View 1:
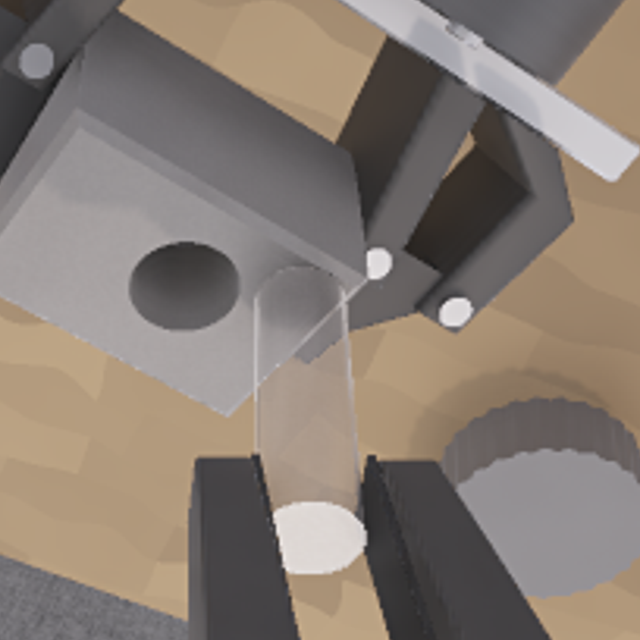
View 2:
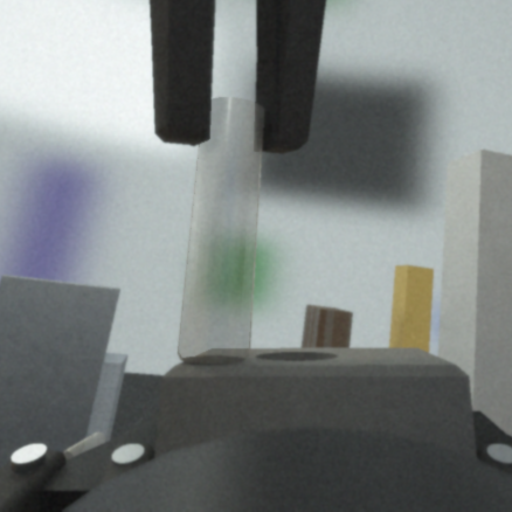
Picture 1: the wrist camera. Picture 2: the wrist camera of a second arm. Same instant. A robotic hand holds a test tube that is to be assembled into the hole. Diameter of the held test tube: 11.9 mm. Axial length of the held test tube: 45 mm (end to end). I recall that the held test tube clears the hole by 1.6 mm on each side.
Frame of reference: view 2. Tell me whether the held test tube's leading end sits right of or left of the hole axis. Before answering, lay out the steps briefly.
Leading end at [213, 359], hole at [296, 355]
Gap along the axis ≈ 0.3 mm
Pushed straight in, it lands at [213, 361]
Its miss has a component of 83.1 px left
Scale that way ≈ 5.78 px/mm
Offset = 83.1 / 5.78 = 14.4 mm
Answer: Left

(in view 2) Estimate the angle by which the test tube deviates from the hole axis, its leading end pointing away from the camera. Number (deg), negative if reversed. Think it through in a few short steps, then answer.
If it were straight, the test tube would be seen about 84° from end-on
It's seen about 83° from end-on
Its back end leans 84 - 83 = 1° closer to the camera, so its leading end points farther from the camera
Answer: 1

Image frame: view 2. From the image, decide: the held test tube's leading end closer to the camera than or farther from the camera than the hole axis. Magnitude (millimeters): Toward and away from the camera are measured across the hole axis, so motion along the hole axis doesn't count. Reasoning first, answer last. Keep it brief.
View 2: leading end at [213, 359], hole at [296, 355]
View 1: leading end at [299, 299], hole at [184, 287]
Let g be the gap along the axis, d the offset away from view 2's camera, and s the offset to the right in view 2
s ≈ -14.4 mm
In view 2 it looks -0.4 mm out along the axis: 0.99 g + 0.1 d + 0.01 s = -0.4
In view 1 it looks 1.7 mm out along the axis: 0.6 g + 0.7 d - 0.38 s = 1.7
Solving: g = 0.3 mm, d = -5.7 mm
Answer: Closer, 5.7 mm

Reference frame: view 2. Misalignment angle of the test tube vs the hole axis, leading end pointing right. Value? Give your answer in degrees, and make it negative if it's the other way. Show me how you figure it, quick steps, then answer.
Leading end at [213, 359]
30 mm back along its center line: [227, 184]
If it were straight, that would be at [223, 184]
The difference has a component of 3.7 px right
At about 5.47 px/mm, that's 3.7 / 5.47 = 0.7 mm
Its back end leans asin(0.7 / 30) = 1° that way, so its leading end points left
Answer: -1

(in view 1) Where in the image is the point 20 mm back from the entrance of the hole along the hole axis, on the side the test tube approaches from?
[182, 384]

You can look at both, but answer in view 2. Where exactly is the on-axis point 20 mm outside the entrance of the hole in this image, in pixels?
[298, 245]

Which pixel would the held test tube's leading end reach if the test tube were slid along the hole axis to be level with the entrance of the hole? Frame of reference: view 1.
[299, 297]

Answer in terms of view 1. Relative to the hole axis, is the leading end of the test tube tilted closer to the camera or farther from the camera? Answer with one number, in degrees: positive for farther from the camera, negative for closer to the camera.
1

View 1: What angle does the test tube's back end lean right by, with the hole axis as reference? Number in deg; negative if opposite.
-1

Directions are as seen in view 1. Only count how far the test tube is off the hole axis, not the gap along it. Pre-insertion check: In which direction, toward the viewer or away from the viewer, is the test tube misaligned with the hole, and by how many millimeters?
Away from the viewer, 2.9 mm
